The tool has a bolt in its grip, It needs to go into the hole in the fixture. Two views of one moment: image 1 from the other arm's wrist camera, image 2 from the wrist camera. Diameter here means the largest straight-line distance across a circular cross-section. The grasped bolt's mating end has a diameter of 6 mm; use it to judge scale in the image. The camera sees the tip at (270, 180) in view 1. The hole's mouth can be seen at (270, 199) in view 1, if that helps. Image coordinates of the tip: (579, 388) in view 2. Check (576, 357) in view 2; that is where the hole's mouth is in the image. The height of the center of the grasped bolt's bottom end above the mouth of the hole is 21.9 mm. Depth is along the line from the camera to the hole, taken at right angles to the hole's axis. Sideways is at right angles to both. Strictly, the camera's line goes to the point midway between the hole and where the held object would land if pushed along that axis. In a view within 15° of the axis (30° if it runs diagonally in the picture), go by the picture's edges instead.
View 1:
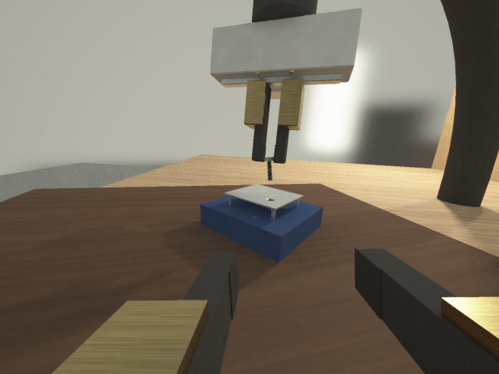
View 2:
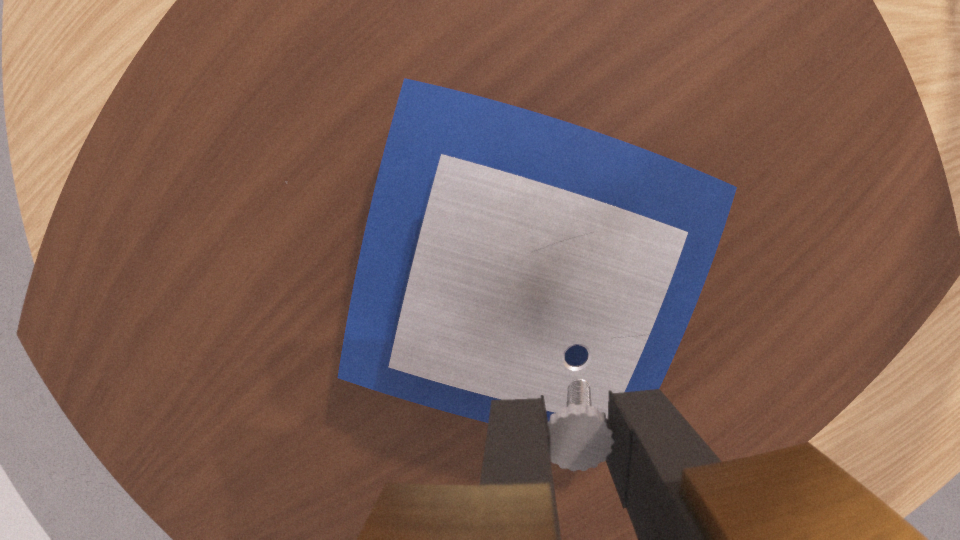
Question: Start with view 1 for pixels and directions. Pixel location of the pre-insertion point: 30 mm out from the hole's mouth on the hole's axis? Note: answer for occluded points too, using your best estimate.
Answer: (272, 174)
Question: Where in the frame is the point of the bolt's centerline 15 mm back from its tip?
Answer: (269, 167)
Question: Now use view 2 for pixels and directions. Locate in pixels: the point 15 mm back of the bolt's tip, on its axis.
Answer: (578, 417)
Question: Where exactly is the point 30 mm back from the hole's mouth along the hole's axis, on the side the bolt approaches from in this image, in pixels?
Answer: (595, 410)
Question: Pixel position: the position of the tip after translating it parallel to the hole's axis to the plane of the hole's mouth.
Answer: (567, 352)
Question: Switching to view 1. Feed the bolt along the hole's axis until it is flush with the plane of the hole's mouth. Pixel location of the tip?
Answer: (268, 198)
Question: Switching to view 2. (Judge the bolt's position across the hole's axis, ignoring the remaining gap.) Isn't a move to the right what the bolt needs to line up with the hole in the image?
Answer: Yes
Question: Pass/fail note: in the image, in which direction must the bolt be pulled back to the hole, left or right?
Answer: Right
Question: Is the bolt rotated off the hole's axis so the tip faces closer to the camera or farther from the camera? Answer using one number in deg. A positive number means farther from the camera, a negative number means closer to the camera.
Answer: 7.0
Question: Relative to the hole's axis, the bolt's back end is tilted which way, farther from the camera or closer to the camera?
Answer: Closer
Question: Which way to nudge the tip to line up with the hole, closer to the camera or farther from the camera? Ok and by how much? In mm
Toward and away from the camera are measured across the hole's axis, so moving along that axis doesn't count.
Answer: 2.5 mm farther
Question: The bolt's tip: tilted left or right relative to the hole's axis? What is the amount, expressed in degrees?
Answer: 7.3 degrees right
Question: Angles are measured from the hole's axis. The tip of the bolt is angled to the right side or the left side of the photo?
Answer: It is angled to the right side.
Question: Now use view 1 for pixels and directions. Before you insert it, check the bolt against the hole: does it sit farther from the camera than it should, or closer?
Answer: Farther
